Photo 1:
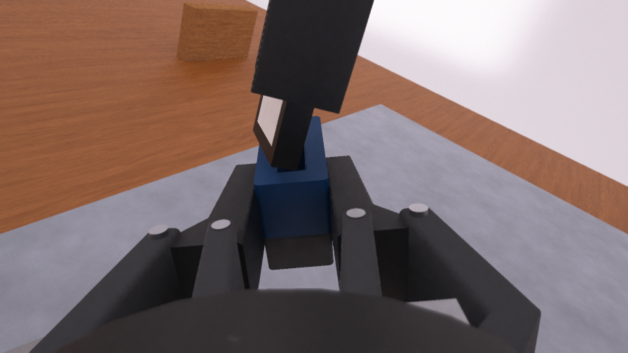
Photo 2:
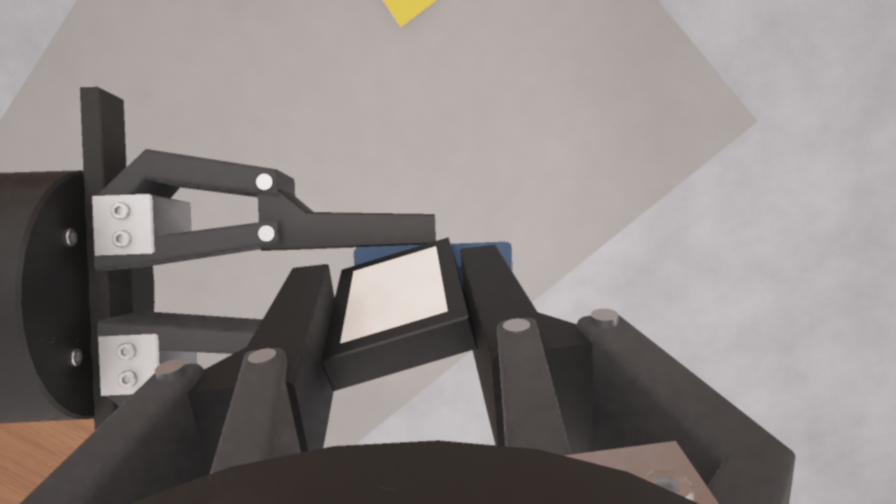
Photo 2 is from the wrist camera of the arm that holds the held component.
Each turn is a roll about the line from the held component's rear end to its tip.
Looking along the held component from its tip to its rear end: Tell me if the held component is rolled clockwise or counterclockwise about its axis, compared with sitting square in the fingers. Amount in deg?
Clockwise, 11°
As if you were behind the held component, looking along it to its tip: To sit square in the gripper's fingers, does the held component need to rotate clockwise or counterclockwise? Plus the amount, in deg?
Clockwise, 11°
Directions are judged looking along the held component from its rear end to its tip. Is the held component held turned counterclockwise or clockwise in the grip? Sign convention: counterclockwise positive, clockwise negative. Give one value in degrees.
11
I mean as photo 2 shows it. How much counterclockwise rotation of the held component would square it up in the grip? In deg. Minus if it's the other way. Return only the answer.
-11
